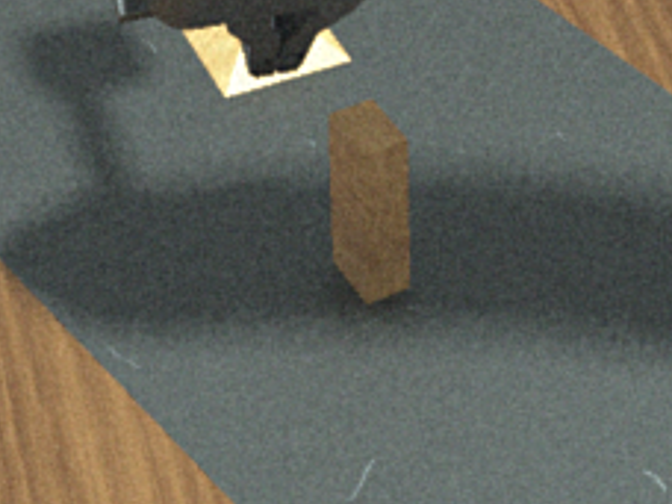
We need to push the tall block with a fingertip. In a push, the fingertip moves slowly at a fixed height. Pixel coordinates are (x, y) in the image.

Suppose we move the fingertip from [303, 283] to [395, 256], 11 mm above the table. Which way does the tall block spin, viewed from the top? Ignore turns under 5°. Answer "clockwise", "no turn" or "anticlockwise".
anticlockwise
